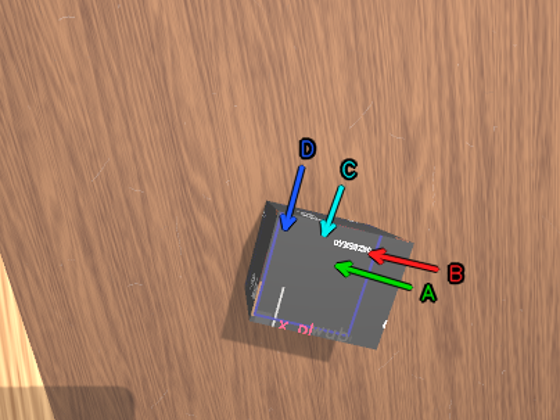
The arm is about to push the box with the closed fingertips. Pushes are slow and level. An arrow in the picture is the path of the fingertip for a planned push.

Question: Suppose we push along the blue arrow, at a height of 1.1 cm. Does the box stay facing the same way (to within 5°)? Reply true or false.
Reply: false
